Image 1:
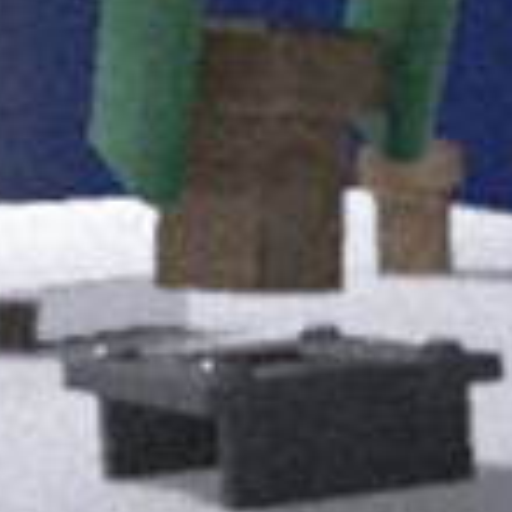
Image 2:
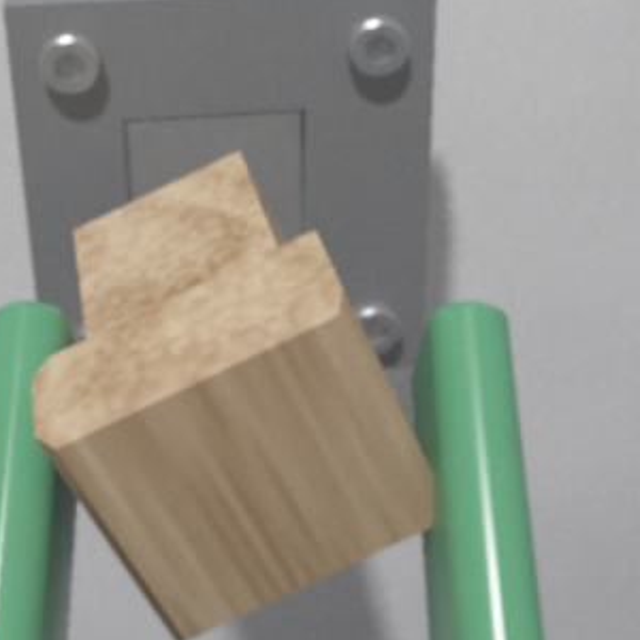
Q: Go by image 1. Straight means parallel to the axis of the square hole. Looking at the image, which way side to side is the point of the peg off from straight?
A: Left
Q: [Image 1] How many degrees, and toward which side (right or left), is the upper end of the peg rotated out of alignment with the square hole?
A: 5° to the right
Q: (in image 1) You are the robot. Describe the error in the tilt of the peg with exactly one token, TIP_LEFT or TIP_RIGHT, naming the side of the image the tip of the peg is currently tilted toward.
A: TIP_LEFT
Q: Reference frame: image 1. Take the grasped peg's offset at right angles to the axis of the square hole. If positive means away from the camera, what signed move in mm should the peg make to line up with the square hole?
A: +3 mm
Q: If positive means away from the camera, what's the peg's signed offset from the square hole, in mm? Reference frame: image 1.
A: -3 mm
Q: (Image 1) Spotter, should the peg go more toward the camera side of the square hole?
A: No
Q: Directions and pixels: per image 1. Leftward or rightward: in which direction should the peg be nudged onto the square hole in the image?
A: Rightward
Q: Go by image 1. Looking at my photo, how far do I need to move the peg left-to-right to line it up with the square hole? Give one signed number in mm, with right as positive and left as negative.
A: +2 mm
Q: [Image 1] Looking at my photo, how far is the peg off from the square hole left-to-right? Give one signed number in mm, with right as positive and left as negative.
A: -2 mm
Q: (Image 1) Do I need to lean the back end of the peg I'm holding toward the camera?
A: Yes.
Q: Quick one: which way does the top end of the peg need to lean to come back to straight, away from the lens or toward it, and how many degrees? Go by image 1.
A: Toward the lens, 2°
